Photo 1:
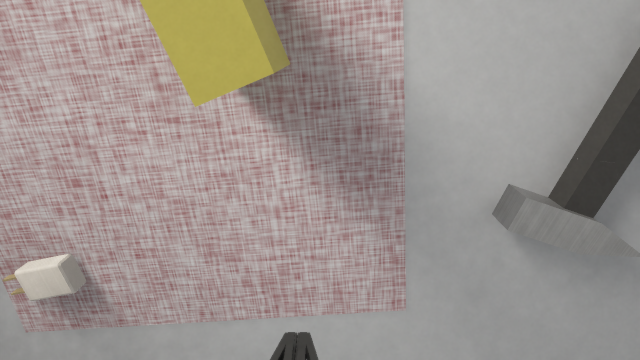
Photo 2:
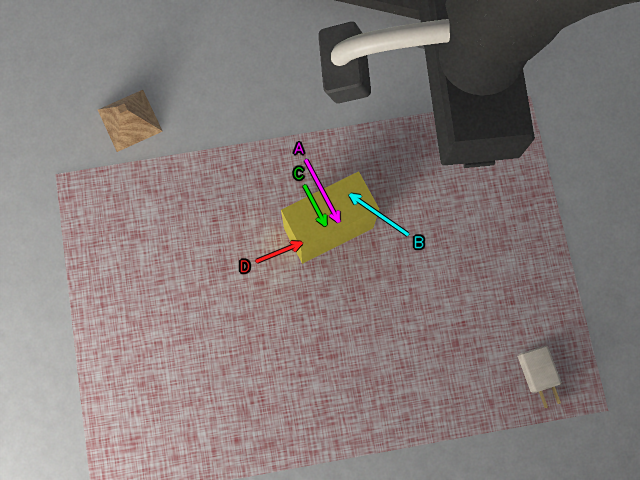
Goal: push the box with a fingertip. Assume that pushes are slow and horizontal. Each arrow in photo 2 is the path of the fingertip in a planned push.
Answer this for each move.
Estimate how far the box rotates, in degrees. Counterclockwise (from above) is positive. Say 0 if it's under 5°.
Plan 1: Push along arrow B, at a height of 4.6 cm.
25
